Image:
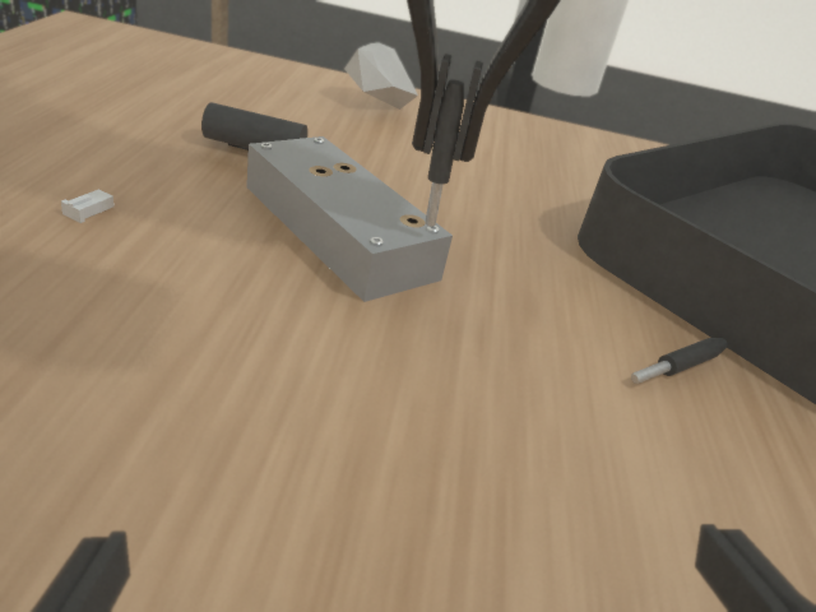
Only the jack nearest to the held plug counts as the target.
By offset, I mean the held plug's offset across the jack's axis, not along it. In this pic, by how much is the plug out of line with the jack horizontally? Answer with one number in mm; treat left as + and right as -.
-6.7 mm
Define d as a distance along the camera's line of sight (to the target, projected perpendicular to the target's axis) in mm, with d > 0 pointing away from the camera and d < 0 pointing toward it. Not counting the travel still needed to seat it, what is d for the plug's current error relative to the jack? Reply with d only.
-10.7
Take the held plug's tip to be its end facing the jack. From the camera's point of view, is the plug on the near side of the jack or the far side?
The near side.
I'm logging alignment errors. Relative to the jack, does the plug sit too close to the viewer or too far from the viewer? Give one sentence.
It sits too close to the viewer.
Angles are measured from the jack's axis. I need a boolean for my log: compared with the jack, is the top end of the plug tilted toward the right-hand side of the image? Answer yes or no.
no
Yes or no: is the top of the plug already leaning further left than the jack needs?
yes
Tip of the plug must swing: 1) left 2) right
1
